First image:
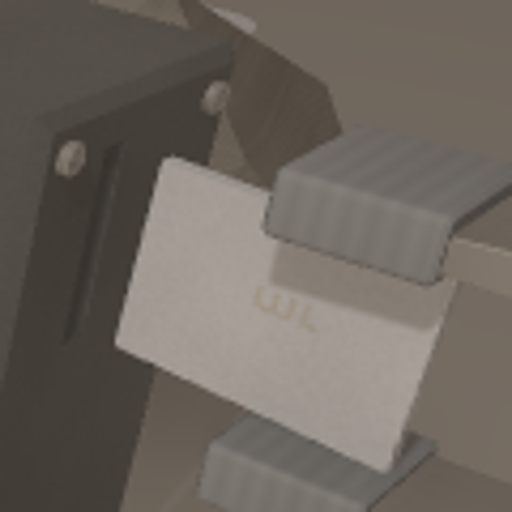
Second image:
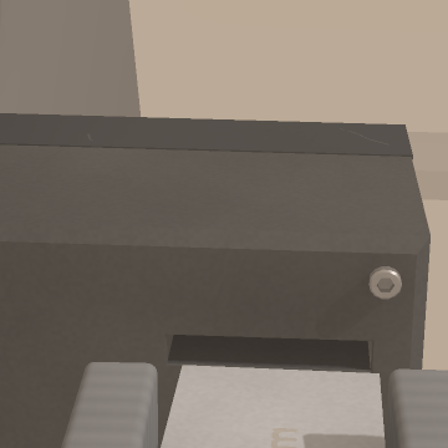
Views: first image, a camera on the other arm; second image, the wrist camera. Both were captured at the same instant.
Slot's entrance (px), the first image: [93, 246]
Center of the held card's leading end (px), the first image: [141, 252]
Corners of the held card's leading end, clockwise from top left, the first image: [161, 159], [171, 155], [122, 339], [112, 344]
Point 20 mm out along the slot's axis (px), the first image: [258, 311]
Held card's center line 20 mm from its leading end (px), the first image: [311, 324]
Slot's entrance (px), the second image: [268, 353]
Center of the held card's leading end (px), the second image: [280, 376]
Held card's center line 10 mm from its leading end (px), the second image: [276, 418]
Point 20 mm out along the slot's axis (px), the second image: [262, 441]
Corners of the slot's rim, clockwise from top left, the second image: [166, 335], [372, 341], [370, 370], [166, 363]
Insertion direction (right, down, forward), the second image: [0.03, -0.30, 0.95]
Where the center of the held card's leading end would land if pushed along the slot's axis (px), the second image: [281, 352]
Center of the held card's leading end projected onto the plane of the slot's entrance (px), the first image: [95, 234]
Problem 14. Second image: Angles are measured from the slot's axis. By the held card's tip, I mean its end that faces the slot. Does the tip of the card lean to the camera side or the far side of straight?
It leans to the far side, by 2.1°.
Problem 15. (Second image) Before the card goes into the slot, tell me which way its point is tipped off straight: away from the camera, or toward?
Away
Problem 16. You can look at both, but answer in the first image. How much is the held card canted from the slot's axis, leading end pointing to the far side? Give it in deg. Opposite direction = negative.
1.4
